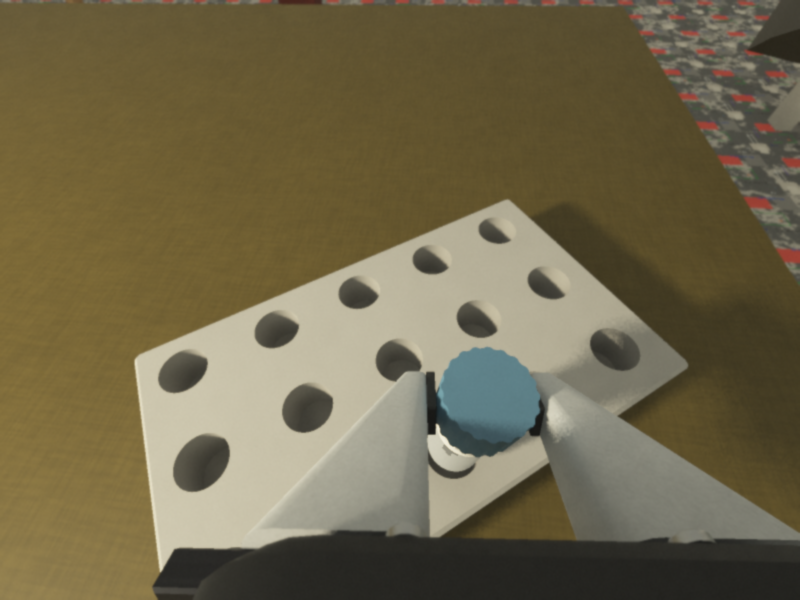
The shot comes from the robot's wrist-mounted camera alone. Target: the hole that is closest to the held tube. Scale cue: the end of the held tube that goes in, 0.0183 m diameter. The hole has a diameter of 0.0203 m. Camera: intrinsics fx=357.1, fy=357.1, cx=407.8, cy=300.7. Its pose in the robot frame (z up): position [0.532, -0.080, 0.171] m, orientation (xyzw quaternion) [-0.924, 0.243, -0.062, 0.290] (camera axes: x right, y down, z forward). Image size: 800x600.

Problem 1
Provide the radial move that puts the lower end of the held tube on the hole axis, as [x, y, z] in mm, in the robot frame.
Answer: [0.2, 0.1, 0.0]

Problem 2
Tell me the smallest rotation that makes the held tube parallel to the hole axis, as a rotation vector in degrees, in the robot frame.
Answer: [-3, -4, 0]

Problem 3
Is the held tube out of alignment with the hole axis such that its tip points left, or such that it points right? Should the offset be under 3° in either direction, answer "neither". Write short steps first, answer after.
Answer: Tip at (453, 443)
50 mm back along its center line: (489, 392)
If it were straight, that would be at (470, 391)
The difference has a component of 19.7 px right
At about 4.35 px/mm, that's 19.7 / 4.35 = 4.5 mm
Its upper end leans asin(4.5 / 50) = 5° that way, so its tip points left
Final answer: Left

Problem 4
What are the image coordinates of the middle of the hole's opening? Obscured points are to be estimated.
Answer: (451, 448)

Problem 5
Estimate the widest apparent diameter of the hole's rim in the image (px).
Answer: 59

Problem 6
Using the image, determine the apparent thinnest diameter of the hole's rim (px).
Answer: 54

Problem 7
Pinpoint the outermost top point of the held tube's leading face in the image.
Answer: (451, 419)

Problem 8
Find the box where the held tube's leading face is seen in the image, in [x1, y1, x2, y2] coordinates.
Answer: [430, 419, 477, 468]

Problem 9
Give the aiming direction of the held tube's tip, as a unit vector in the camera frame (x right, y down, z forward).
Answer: [-0.06, 0.56, 0.82]

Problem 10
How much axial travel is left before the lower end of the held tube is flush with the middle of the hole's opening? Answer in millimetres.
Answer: Hard to tell from nearly end-on: probably 3 to 19 mm. A look from the side would help.

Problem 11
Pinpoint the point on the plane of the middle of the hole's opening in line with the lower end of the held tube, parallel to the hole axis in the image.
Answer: (451, 449)
